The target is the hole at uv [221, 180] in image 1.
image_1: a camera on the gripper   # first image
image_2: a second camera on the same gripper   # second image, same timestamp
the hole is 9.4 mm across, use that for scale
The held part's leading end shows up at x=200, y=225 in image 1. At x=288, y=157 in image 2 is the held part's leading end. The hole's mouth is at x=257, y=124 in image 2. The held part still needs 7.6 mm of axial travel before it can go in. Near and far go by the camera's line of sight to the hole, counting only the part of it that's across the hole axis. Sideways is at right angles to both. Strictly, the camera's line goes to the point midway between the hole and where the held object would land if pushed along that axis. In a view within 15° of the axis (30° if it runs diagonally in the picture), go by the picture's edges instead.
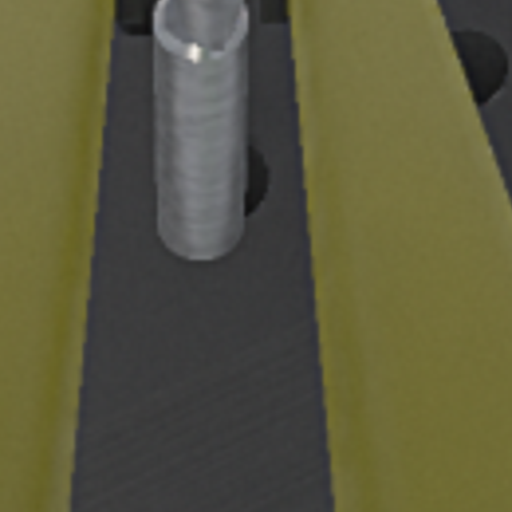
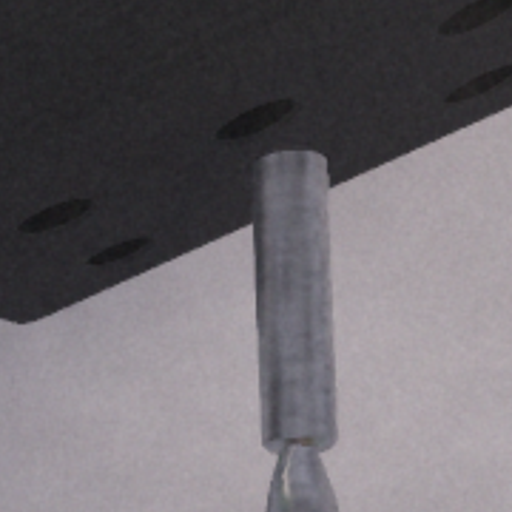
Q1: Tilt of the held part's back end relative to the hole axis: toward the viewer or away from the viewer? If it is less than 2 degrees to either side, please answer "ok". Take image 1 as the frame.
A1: Toward
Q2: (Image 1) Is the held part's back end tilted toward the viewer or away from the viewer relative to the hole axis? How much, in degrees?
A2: Toward, 9 degrees
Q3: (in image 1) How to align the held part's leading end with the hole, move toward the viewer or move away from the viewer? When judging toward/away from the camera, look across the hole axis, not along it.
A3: Away
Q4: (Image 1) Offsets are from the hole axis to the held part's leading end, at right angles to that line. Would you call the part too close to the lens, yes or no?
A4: Yes
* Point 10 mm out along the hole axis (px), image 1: x=189, y=118
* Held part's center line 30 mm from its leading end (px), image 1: x=200, y=16
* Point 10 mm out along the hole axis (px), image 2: x=287, y=208
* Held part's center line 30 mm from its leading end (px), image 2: x=299, y=447
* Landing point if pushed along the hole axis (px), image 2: x=263, y=88
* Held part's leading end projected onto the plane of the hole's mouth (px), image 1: x=225, y=272
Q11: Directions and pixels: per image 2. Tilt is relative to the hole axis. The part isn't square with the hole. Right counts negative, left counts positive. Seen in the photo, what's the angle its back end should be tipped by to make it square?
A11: -17°
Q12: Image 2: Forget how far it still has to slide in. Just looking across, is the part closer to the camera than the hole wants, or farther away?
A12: closer
